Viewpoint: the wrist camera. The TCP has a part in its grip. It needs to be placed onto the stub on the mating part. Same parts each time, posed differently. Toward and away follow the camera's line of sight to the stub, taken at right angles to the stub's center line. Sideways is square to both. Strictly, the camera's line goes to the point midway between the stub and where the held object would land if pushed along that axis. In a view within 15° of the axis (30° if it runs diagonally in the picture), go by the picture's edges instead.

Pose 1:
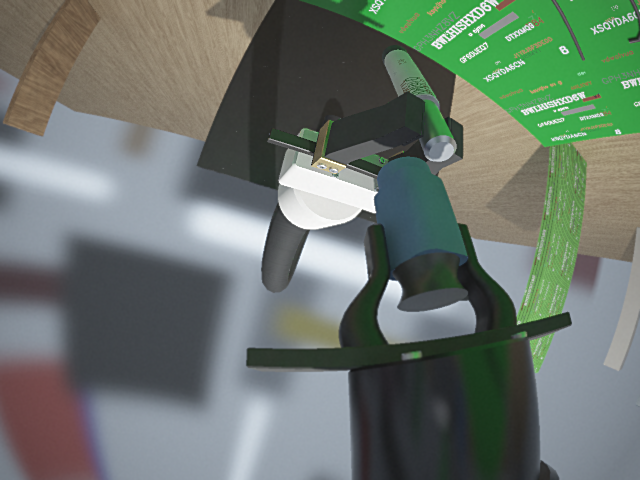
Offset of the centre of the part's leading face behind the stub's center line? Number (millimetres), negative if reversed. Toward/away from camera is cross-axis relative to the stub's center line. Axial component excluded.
1.1
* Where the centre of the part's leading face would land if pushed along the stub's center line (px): (401, 165)
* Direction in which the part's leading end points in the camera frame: [-0.02, -0.86, 0.50]

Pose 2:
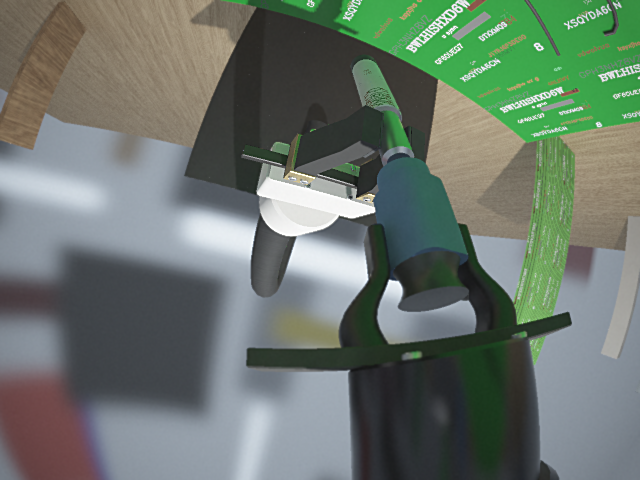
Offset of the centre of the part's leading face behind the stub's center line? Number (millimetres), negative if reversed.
0.4
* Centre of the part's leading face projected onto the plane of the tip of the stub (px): (398, 162)
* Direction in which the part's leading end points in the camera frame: [-0.02, -0.85, 0.52]

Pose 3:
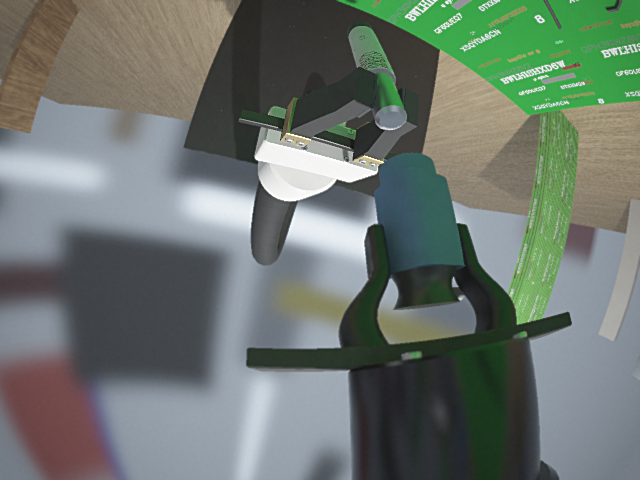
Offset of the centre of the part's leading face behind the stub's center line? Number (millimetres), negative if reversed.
4.3
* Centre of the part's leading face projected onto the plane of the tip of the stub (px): (394, 127)
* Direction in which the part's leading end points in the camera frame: [-0.03, -0.95, 0.31]

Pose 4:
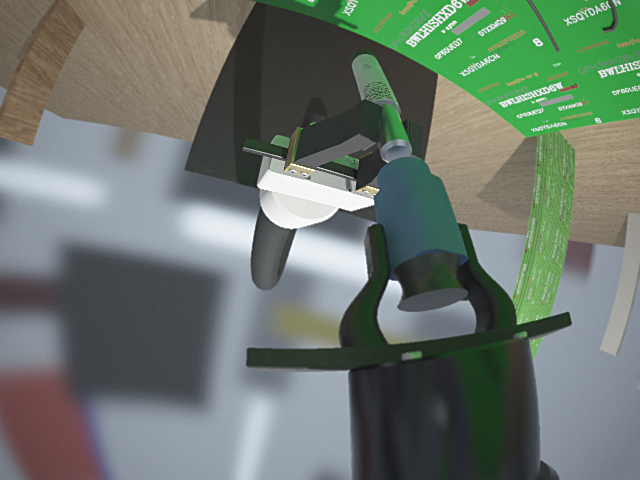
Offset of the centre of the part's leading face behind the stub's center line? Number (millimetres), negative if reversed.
0.0
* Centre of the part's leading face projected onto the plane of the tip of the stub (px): (397, 154)
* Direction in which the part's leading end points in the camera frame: [-0.02, -0.86, 0.50]

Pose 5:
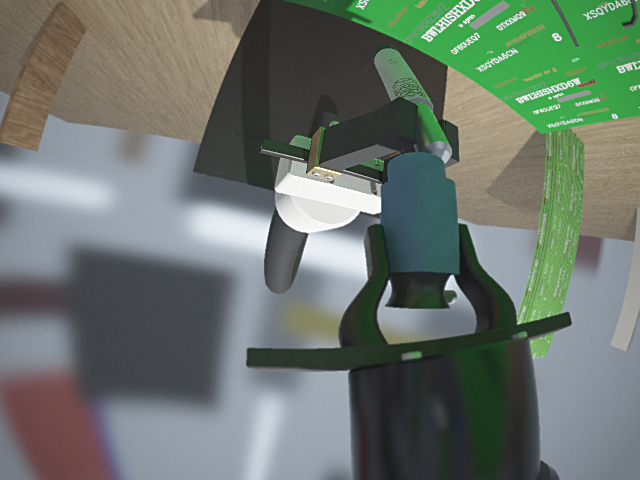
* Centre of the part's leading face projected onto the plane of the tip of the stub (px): (413, 157)
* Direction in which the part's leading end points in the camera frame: [0.06, -0.98, 0.18]
